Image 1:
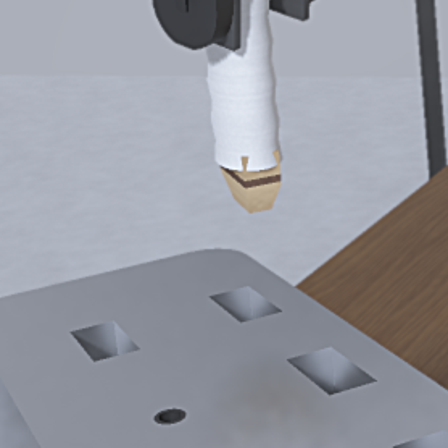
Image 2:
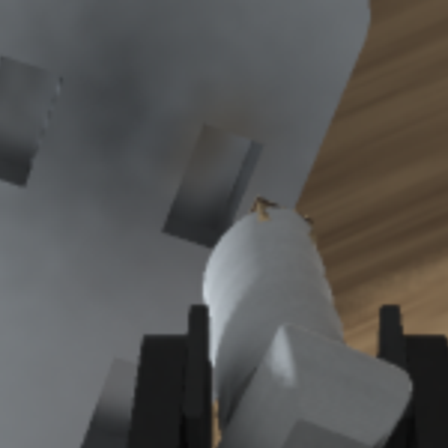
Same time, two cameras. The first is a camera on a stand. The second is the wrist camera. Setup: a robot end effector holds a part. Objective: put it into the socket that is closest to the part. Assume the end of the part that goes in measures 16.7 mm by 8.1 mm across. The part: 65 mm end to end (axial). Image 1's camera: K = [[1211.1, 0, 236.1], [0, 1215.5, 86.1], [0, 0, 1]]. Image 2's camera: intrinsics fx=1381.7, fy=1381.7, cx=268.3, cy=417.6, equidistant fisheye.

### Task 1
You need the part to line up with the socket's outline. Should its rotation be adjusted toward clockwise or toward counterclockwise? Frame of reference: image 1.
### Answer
It should be adjusted toward counterclockwise.
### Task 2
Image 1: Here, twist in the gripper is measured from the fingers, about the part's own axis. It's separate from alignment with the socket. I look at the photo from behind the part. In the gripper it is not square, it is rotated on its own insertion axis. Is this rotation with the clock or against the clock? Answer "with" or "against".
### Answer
with
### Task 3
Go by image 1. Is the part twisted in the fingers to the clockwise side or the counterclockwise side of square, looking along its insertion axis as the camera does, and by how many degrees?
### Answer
the clockwise side, 26.1 degrees
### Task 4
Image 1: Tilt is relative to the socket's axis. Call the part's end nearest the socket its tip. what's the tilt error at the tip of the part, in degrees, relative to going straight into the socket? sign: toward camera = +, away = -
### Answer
-2.8°
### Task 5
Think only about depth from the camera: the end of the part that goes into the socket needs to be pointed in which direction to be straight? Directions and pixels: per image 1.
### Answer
Toward the camera
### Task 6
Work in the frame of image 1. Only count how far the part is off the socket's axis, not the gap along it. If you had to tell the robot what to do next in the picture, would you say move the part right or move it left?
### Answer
I'd say move it left.
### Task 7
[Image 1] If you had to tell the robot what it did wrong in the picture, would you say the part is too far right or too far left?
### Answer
I'd say it's too far right.
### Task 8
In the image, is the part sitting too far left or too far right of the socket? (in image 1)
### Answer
Right
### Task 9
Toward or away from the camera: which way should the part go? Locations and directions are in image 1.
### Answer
Toward the camera
